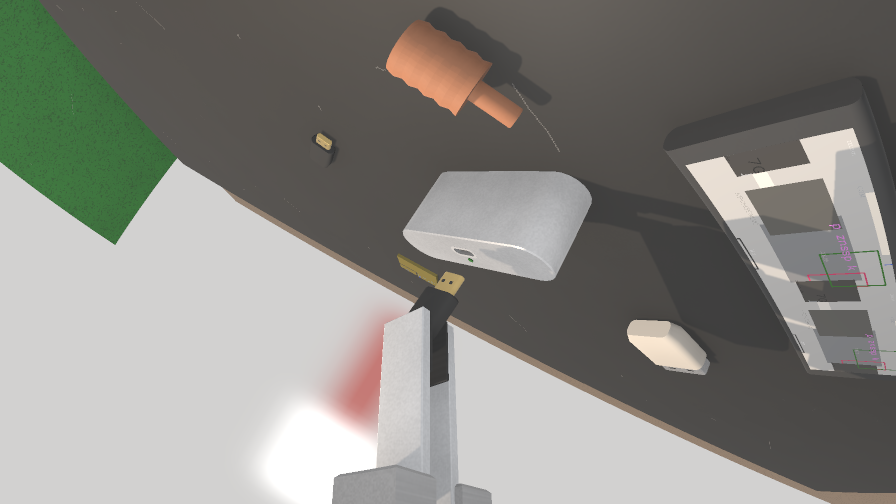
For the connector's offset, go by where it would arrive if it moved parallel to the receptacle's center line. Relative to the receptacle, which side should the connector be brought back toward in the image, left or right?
Left
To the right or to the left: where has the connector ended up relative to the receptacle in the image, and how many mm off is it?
To the right, 1.4 mm
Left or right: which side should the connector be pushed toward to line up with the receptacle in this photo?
left
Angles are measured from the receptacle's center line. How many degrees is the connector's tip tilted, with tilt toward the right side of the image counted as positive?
3°
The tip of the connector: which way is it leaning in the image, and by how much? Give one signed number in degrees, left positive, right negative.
-3°
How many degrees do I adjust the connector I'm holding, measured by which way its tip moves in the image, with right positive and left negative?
-3°
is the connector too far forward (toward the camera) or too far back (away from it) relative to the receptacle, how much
too far forward, 10.7 mm
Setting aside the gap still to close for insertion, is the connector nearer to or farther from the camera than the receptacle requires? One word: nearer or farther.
nearer
